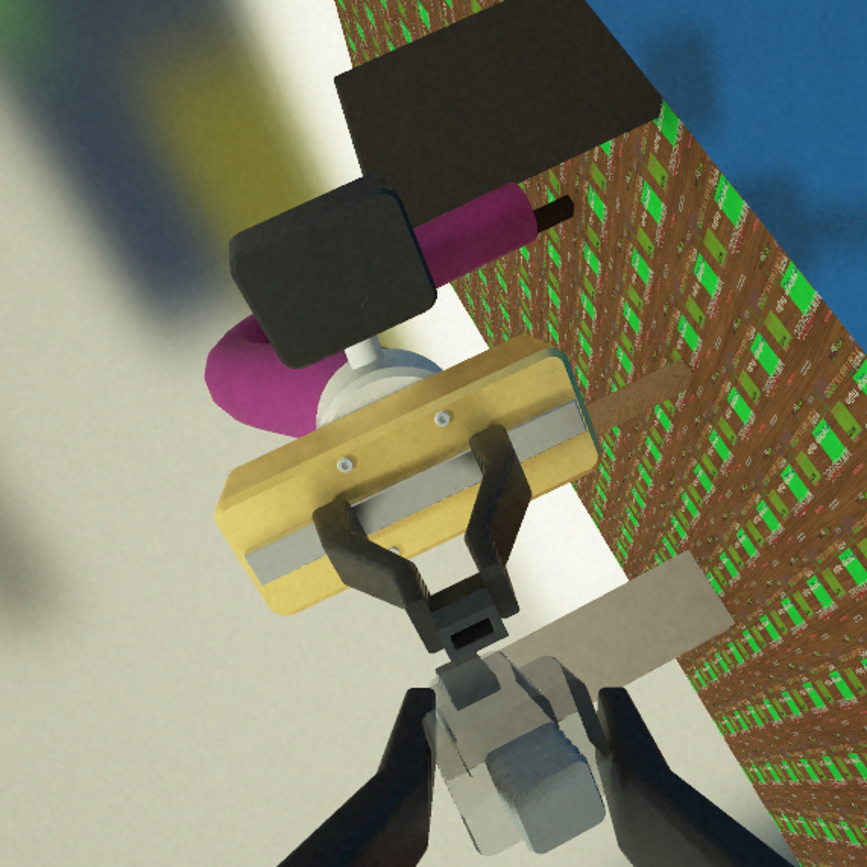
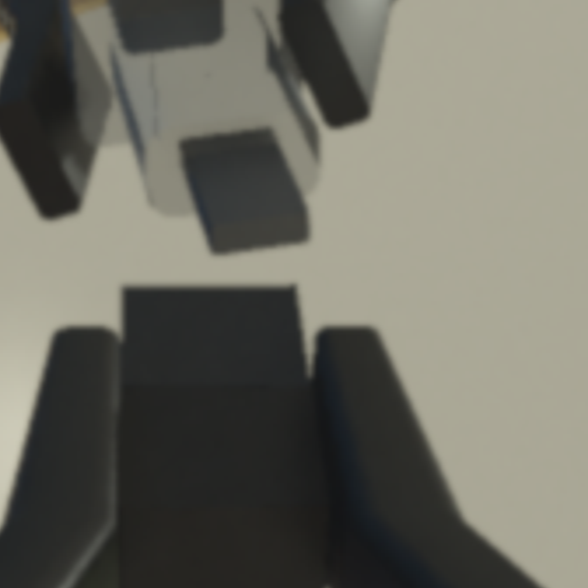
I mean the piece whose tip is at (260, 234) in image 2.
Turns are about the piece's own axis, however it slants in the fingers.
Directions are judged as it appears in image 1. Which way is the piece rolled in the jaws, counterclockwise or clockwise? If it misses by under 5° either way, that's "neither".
Counterclockwise
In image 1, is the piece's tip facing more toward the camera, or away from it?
Away
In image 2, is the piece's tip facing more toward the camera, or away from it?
Toward
